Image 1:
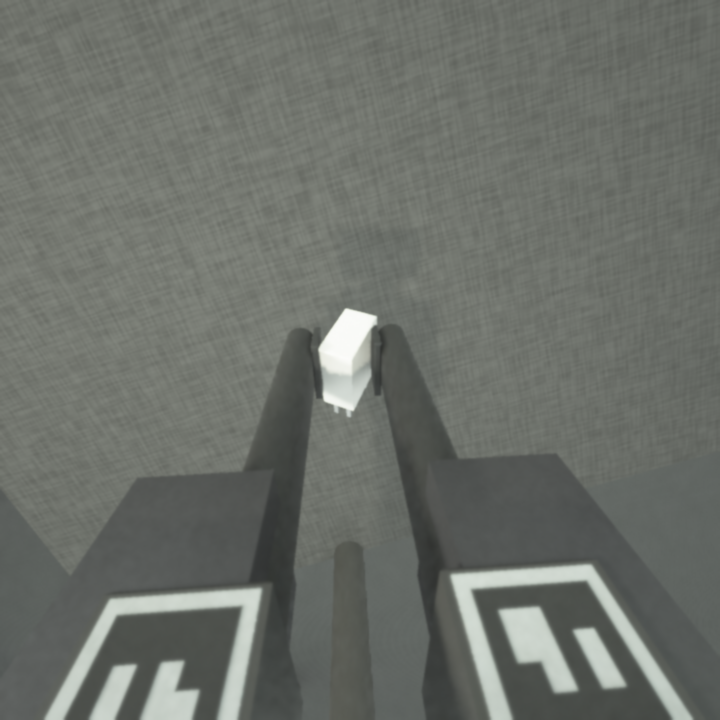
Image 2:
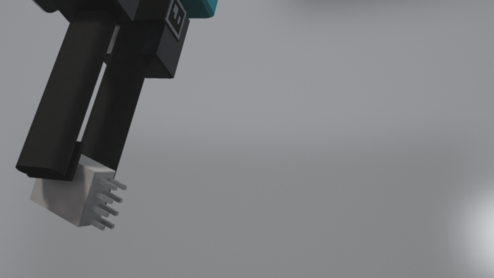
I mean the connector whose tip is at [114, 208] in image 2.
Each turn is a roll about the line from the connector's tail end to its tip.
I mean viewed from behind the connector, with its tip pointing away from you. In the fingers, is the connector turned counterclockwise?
No
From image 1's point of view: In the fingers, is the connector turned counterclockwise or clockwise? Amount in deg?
26 degrees clockwise
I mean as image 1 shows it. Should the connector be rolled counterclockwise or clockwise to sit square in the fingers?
Counterclockwise
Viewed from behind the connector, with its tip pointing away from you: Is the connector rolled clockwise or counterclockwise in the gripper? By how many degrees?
26 degrees clockwise
